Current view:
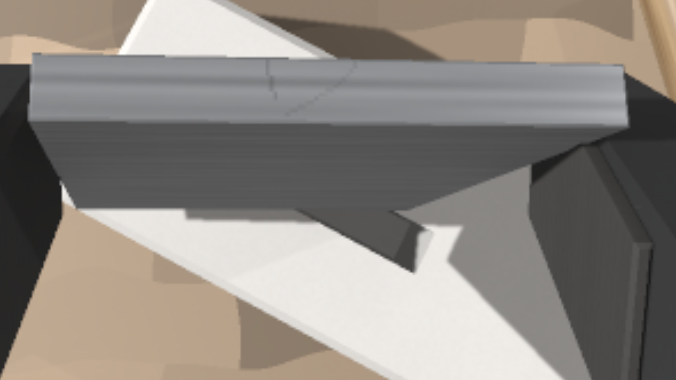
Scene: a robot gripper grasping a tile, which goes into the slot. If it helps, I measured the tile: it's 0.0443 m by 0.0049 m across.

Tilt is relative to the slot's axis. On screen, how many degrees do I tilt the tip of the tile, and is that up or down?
7°, up
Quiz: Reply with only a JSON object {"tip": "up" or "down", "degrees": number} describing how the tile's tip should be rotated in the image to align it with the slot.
{"tip": "up", "degrees": 7}
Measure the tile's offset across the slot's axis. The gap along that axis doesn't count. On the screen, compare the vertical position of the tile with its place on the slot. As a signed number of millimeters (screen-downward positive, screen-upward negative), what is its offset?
+1.9 mm
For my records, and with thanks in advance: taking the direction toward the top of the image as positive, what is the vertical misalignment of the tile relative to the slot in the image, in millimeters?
-1.9 mm
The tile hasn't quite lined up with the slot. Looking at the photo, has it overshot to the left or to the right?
It has overshot to the left.
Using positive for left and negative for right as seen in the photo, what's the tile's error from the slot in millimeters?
+4.9 mm
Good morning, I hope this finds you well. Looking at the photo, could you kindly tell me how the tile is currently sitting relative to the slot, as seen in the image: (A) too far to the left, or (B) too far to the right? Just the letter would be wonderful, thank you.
A
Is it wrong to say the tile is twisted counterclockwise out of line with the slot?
No
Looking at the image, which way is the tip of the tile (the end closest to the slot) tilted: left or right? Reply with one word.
left
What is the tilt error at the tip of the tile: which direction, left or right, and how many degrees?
Left, 6°
